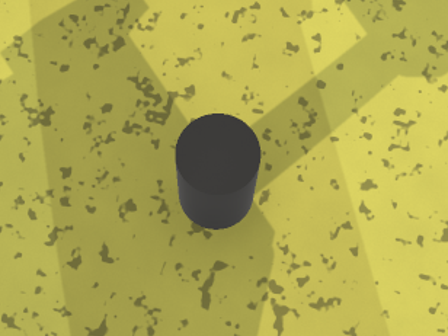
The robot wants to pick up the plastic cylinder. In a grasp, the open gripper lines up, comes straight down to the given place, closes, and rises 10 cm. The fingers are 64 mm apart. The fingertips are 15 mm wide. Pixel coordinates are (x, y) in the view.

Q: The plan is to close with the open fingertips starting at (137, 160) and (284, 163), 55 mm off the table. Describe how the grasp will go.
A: It's held firmly, and lifts cleanly.
